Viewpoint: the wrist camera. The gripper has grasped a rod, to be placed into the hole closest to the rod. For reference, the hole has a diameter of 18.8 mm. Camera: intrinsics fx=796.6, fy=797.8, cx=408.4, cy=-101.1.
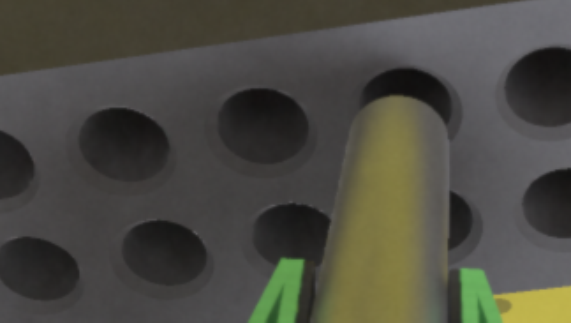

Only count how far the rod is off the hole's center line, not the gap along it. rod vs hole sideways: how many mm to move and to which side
1.1 mm, right
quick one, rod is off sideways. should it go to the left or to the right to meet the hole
to the right
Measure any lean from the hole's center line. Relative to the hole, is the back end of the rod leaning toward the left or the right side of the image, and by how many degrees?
Toward the left side, 2 degrees
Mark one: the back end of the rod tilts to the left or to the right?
left
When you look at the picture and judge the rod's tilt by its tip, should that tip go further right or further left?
The tip should go further left.
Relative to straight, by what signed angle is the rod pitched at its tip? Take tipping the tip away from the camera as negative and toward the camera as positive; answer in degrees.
-5°
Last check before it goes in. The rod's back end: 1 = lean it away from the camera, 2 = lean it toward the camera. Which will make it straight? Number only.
1
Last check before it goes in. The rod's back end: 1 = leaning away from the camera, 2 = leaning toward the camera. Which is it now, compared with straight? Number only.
2
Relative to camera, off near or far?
Near
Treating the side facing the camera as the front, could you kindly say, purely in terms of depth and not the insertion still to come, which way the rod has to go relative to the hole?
Toward the back
